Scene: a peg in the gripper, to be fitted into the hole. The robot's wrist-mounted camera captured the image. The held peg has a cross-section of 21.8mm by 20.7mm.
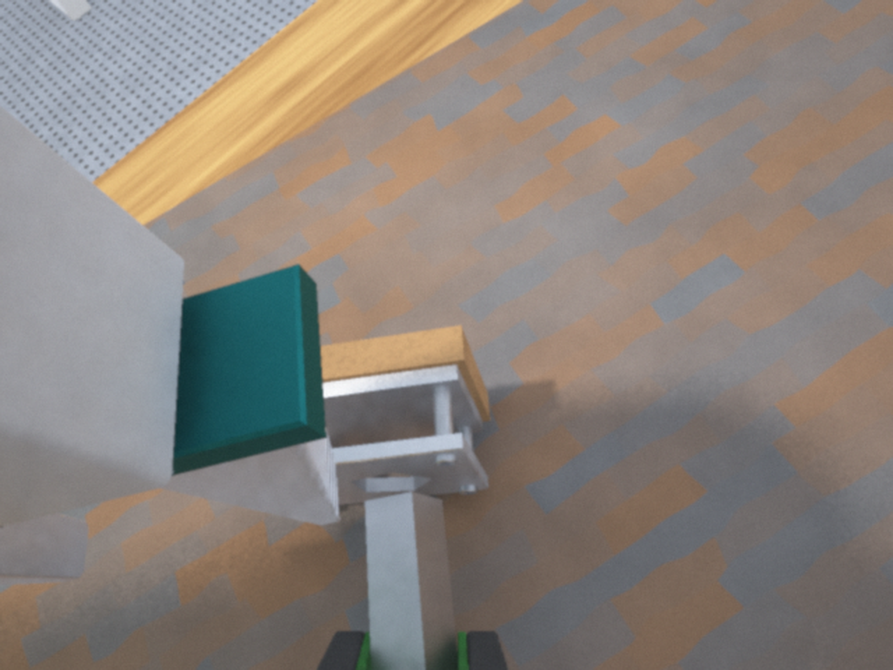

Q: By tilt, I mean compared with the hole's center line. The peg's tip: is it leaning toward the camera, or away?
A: away

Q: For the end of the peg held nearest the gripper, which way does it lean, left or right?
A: right

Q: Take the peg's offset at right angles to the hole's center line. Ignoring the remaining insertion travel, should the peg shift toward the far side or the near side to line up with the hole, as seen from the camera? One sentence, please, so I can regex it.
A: It should shift toward the far side.

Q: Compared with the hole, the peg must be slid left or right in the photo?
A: Left

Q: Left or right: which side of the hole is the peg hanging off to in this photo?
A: right

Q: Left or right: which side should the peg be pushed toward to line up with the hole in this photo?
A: left
